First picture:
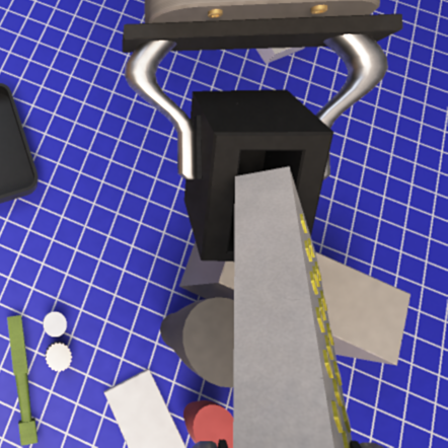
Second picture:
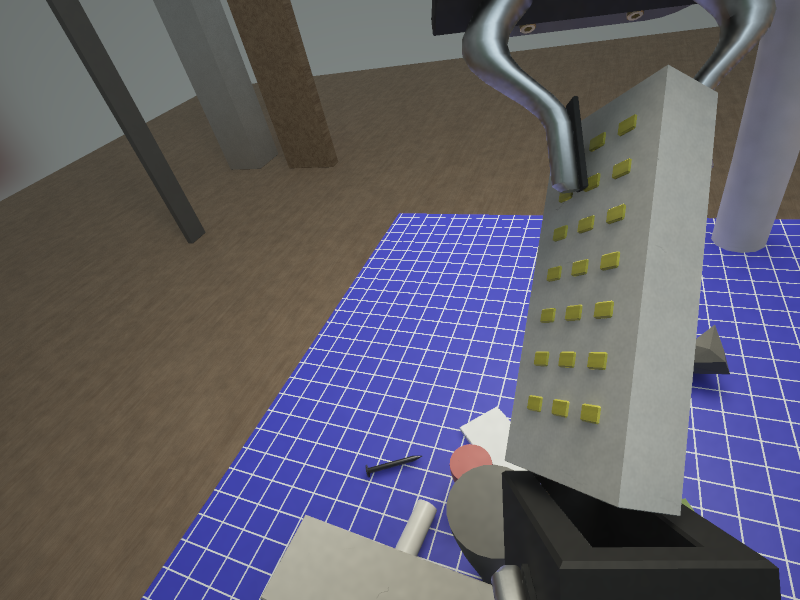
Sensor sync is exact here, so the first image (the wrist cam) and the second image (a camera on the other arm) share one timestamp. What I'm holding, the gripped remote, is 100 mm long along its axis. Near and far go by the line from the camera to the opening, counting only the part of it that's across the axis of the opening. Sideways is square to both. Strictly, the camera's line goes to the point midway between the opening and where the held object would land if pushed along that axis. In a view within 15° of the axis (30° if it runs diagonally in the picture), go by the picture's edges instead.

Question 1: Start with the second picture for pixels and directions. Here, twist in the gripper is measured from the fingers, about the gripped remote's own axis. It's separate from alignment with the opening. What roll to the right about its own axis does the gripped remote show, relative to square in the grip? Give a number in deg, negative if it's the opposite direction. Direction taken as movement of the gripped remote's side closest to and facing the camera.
24

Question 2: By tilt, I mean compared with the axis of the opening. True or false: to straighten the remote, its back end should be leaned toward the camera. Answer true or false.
true

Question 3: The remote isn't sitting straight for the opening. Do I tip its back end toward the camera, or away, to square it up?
Toward

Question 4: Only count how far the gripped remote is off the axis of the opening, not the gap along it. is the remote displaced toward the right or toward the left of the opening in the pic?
toward the left

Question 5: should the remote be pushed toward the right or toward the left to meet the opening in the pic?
toward the right

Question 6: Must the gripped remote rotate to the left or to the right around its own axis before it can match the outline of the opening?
left

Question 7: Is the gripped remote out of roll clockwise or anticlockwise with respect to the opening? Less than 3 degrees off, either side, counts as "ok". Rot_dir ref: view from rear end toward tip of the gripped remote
anticlockwise

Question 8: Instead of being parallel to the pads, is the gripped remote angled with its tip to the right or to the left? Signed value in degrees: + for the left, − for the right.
17

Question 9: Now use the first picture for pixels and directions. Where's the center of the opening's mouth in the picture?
(263, 205)

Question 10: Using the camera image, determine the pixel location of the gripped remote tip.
(276, 217)

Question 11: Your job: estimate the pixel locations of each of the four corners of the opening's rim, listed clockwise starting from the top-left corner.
(241, 151), (303, 151), (283, 254), (228, 252)

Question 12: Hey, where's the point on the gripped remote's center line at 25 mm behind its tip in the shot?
(282, 269)

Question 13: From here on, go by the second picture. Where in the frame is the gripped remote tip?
(579, 484)

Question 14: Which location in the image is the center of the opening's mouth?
(600, 502)

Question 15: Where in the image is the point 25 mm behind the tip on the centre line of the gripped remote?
(592, 382)

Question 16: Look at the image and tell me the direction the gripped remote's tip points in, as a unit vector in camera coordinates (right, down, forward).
[-0.20, 0.96, -0.18]

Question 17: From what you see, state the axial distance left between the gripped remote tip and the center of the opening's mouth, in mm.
3 mm

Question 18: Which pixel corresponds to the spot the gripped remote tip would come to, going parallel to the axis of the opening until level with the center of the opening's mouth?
(580, 498)

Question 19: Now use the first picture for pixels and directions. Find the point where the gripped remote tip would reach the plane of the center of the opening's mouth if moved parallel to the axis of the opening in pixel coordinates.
(273, 211)

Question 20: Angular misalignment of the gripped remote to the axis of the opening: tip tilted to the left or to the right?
right

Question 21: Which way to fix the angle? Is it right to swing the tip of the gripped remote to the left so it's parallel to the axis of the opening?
yes
